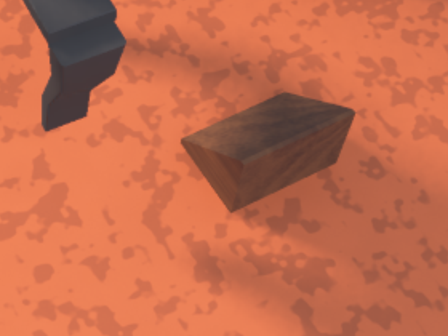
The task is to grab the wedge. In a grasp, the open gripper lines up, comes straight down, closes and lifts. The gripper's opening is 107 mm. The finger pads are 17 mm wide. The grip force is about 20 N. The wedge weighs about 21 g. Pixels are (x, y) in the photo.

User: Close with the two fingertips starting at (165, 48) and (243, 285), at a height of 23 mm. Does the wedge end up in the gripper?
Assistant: No
